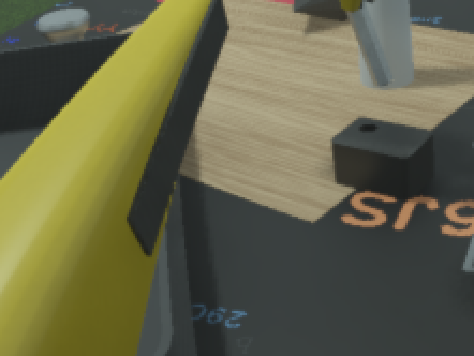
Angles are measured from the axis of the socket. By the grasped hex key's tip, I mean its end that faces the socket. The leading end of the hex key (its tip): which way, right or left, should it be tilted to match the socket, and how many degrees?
Left, 16.5°

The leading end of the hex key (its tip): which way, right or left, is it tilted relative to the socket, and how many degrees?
Right, 16.5°

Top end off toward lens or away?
away

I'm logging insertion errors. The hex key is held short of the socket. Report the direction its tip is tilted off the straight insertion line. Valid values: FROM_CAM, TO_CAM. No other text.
TO_CAM

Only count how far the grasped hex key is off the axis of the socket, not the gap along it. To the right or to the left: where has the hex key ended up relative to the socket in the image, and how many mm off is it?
To the right, 7.4 mm

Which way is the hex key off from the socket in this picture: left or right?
right
